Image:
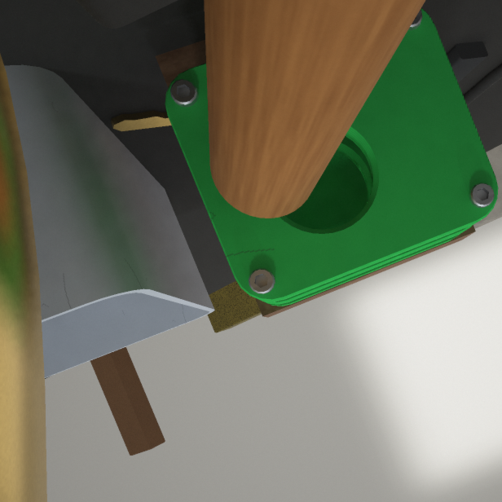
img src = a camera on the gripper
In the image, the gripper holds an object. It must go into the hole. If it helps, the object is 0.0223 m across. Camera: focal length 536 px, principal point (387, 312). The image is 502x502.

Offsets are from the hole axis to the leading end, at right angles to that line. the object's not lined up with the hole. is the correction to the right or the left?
to the right
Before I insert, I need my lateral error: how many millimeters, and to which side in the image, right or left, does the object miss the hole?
12.3 mm, left
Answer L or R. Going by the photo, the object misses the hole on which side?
L
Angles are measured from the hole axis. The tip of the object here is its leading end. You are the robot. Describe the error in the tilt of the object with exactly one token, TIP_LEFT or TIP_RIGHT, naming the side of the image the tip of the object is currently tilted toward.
TIP_LEFT
